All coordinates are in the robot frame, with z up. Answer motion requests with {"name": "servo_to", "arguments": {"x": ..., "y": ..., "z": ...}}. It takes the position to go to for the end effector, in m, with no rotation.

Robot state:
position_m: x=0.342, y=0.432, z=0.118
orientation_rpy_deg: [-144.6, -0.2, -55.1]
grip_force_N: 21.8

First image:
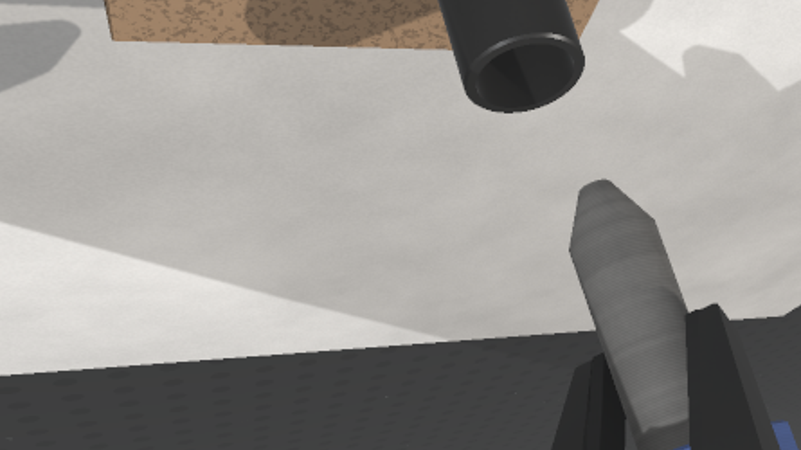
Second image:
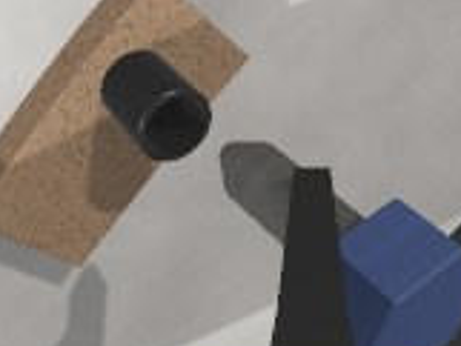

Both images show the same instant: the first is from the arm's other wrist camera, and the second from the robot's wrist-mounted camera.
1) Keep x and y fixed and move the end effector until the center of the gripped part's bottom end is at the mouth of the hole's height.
{"name": "servo_to", "arguments": {"x": 0.342, "y": 0.432, "z": 0.098}}
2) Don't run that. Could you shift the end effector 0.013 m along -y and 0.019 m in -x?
{"name": "servo_to", "arguments": {"x": 0.323, "y": 0.419, "z": 0.118}}
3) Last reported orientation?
[-144.6, -0.2, -55.1]
